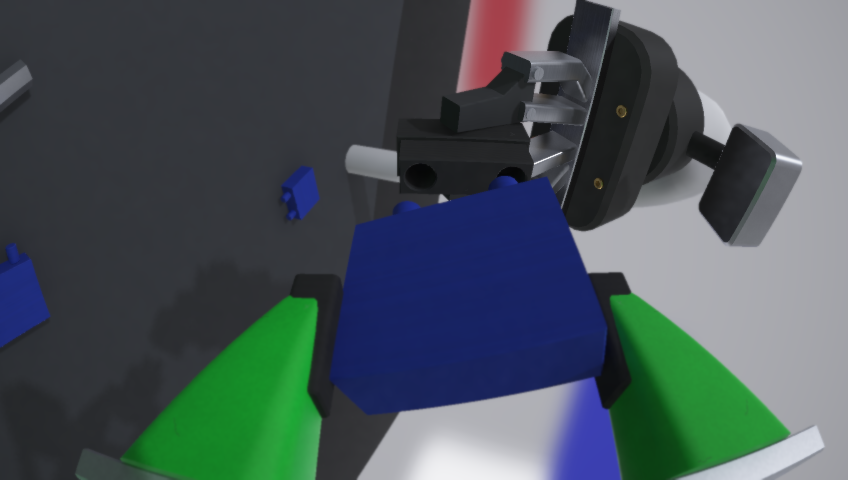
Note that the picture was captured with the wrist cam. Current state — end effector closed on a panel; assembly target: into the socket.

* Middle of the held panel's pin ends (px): (454, 199)
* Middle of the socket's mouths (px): (466, 178)
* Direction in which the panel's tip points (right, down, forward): [0.00, -0.66, 0.75]
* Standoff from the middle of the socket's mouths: 11 mm
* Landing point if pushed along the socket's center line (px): (452, 178)

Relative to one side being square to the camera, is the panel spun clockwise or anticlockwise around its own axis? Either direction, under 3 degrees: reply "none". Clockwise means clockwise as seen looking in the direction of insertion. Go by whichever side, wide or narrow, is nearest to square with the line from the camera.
Anticlockwise

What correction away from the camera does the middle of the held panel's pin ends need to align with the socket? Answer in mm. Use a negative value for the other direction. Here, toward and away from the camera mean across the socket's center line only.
+1

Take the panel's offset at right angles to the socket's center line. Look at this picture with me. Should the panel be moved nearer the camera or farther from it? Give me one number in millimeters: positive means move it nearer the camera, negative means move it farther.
-1 mm

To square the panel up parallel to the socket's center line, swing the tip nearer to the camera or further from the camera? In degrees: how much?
0 degrees

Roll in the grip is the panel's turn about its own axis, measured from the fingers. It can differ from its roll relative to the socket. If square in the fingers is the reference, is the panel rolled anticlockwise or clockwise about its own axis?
Anticlockwise

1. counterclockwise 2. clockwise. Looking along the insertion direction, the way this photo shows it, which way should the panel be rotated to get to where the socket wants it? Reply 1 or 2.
2

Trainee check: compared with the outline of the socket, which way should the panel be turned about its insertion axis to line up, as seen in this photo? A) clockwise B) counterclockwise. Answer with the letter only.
A

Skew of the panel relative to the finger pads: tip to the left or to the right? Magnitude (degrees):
0 degrees
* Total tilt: 0 degrees
